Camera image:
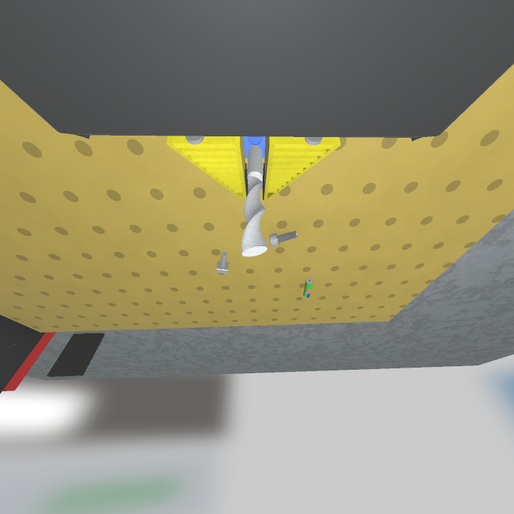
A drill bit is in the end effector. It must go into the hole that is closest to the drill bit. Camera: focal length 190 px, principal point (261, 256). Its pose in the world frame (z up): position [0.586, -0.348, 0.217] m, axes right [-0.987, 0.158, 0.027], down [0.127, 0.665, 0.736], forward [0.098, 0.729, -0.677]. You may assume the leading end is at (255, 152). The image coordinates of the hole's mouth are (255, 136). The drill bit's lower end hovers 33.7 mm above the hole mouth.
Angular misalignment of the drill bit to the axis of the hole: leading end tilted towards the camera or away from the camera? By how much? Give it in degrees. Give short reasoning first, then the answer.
Leading end at (255, 152)
50 mm back along its center line: (254, 183)
If it were straight, that would be at (255, 183)
The difference has a component of 0.4 px towards the camera
At about 1.68 px/mm, that's 0.4 / 1.68 = 0.2 mm
Its back end leans asin(0.2 / 50) = 0° that way
So: 0°
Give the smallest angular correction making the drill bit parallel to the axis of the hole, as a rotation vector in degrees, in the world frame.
[0, 0, 0]
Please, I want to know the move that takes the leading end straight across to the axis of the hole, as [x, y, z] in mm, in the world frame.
[-0.3, -1.3, 0.0]
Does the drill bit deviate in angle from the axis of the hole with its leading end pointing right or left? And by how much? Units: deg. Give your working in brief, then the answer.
Leading end at (255, 152)
50 mm back along its center line: (254, 183)
If it were straight, that would be at (255, 183)
The difference has a component of 0.5 px left
At about 1.75 px/mm, that's 0.5 / 1.75 = 0.3 mm
Its back end leans asin(0.3 / 50) = 0° that way
So: 0°
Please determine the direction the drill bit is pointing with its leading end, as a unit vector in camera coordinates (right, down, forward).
[-0.02, -0.73, 0.68]
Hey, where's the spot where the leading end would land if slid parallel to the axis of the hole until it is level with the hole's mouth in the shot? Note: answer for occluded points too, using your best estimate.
(255, 138)
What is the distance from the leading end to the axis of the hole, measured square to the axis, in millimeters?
1.3 mm
